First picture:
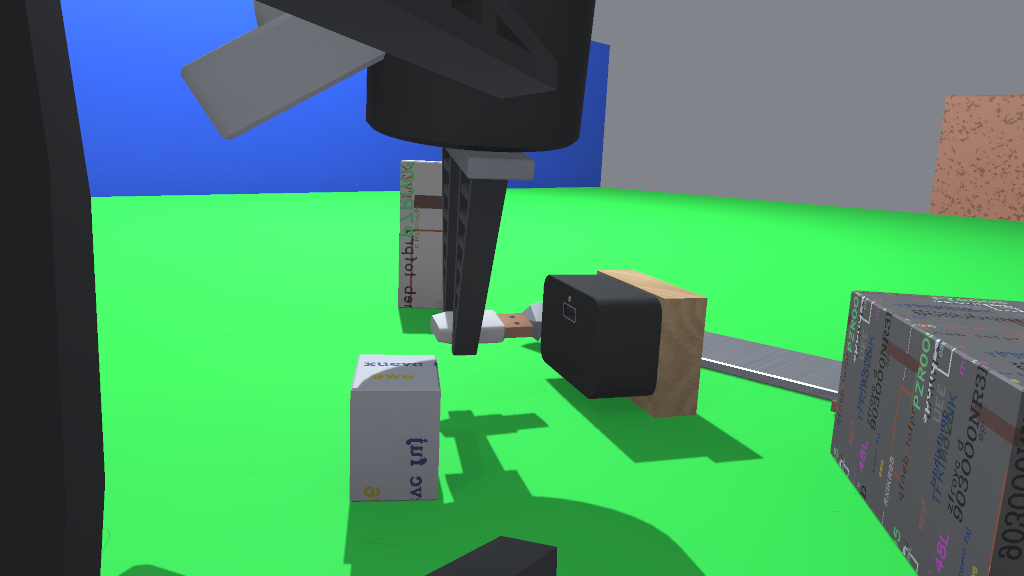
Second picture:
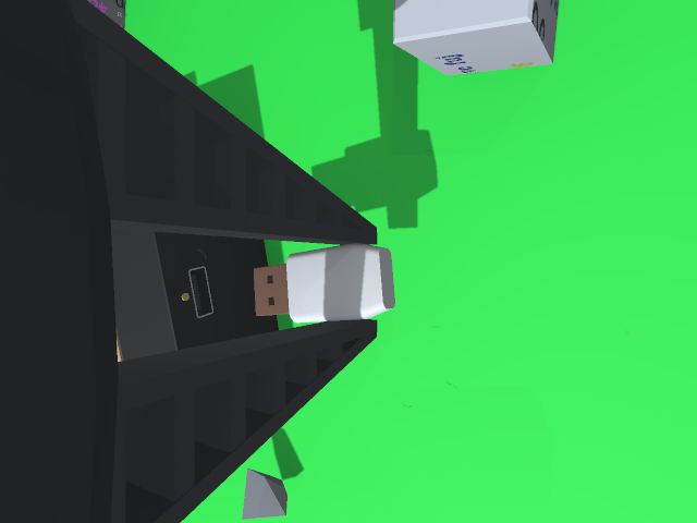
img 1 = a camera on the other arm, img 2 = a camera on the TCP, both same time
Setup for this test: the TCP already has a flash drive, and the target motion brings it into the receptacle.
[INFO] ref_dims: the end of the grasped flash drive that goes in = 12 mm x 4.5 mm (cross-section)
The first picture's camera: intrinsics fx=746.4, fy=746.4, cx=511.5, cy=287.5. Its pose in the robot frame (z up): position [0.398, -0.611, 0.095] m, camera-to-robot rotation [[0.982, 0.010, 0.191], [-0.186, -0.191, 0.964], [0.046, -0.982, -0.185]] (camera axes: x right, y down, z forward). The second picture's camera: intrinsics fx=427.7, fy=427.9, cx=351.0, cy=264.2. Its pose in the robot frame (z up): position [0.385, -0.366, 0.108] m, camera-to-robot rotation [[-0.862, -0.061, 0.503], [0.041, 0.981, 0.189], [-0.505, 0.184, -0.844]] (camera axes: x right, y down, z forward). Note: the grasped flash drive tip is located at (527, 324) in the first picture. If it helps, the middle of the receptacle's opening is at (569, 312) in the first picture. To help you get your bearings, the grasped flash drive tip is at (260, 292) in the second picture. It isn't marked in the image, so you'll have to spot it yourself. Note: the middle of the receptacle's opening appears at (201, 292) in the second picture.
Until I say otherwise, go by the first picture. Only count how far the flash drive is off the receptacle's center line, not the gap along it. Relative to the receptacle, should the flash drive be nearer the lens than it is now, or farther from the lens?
Nearer
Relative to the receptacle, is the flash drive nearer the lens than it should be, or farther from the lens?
Farther
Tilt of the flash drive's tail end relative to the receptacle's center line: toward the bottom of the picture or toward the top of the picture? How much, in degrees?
Down, 1 deg
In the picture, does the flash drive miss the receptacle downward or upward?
It misses downward in the picture.
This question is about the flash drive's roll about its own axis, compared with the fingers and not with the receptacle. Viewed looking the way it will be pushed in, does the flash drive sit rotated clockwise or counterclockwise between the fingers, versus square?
clockwise
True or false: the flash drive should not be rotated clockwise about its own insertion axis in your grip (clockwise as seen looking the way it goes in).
True
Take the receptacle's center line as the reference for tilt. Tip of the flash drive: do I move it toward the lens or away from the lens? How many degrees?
Toward the lens, 4°
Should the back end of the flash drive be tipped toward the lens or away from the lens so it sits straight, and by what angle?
Away from the lens, 4°
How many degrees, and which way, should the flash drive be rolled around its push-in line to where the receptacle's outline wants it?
13° counterclockwise.
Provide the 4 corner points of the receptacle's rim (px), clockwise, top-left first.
(564, 303), (575, 309), (574, 322), (563, 314)
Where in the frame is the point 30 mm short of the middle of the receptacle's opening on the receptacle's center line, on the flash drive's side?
(494, 314)
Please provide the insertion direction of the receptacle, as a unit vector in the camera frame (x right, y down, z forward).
[0.95, -0.01, 0.30]
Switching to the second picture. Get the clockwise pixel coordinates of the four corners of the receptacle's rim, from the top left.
(189, 271), (204, 267), (212, 312), (198, 317)
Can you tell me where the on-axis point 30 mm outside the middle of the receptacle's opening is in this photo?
(289, 289)
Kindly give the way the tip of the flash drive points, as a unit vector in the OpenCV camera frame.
[-0.84, 0.11, 0.53]
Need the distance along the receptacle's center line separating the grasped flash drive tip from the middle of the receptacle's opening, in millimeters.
16 mm
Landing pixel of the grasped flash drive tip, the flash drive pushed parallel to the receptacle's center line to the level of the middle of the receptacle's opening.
(216, 293)
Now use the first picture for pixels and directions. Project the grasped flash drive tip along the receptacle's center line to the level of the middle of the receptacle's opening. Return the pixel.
(567, 323)
